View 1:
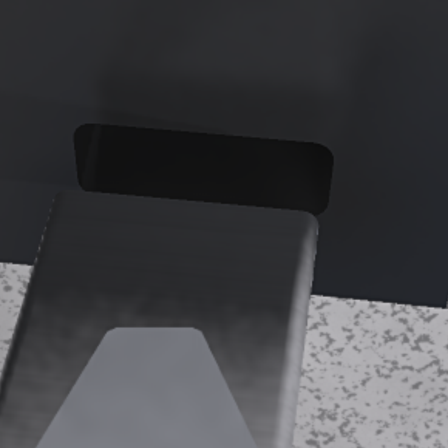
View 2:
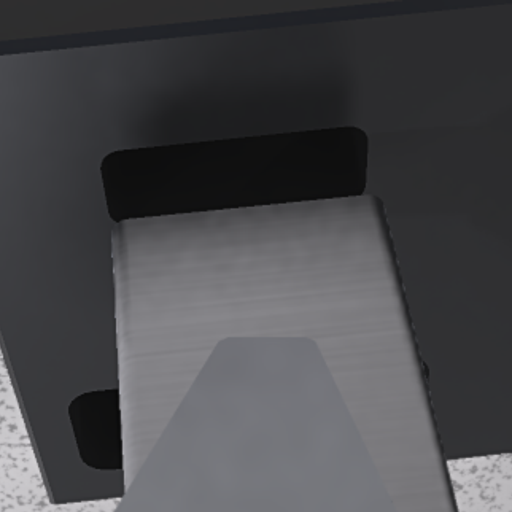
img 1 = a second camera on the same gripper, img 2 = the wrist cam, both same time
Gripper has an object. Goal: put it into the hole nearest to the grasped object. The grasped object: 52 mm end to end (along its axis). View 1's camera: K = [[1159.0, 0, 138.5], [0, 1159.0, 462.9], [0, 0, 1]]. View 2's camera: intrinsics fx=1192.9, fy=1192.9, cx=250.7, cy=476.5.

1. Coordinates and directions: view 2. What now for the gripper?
It's lined up and straight, so push it straight in.

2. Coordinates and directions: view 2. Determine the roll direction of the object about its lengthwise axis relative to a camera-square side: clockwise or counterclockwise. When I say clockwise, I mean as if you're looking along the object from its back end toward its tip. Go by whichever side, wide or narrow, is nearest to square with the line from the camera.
Clockwise

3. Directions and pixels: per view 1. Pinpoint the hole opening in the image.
[201, 171]

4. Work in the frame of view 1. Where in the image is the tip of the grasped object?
[186, 227]

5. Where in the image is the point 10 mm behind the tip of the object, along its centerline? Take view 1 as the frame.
[171, 296]

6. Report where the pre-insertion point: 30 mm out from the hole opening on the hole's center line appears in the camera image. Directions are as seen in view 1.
[155, 383]

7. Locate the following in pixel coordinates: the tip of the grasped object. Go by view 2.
[248, 234]

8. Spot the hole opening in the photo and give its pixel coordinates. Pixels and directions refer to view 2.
[236, 177]

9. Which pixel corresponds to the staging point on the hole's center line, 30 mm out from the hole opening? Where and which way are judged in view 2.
[269, 395]

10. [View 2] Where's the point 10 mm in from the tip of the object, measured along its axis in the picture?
[258, 306]

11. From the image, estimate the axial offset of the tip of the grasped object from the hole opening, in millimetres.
8.8 mm

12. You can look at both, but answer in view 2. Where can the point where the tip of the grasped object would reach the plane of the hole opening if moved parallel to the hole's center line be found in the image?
[239, 177]

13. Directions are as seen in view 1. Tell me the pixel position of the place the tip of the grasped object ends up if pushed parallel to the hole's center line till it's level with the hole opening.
[198, 170]
